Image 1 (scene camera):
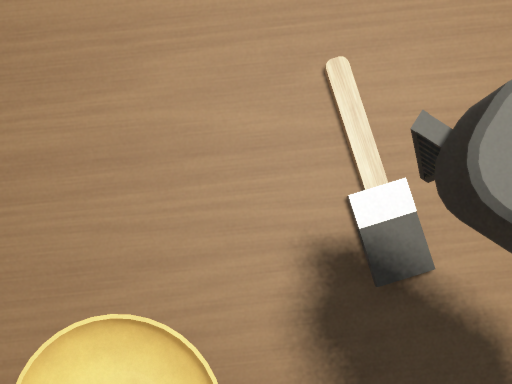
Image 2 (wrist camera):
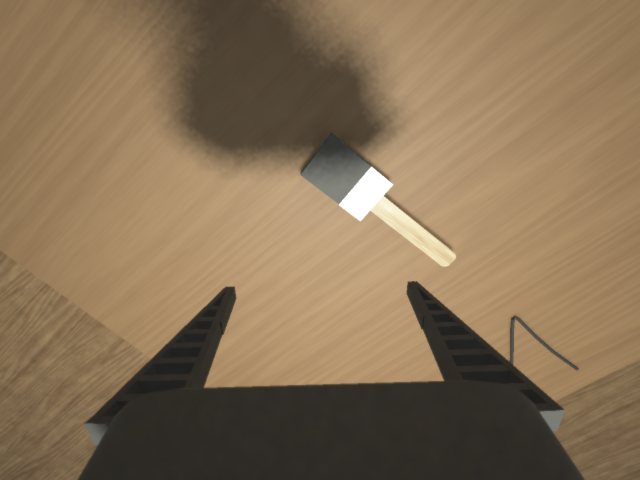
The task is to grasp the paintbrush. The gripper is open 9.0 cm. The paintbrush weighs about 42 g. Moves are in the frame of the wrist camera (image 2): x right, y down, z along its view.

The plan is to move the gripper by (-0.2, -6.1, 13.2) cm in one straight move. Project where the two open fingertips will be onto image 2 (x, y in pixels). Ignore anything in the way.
(268, 202) and (368, 199)

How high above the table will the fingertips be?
1.9 cm

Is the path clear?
Yes.

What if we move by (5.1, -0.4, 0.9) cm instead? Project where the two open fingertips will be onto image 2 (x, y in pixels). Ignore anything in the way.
(331, 283) and (494, 278)

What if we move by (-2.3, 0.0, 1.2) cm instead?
(198, 289) and (359, 284)

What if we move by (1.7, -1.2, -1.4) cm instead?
(263, 272) and (448, 267)

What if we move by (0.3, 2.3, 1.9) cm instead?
(248, 326) and (404, 322)

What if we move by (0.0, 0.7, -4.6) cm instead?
(207, 326) and (435, 320)

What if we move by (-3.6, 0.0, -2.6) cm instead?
(143, 300) and (342, 295)

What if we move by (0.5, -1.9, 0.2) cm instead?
(246, 256) and (415, 251)

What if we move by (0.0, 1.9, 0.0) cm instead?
(235, 328) and (406, 323)
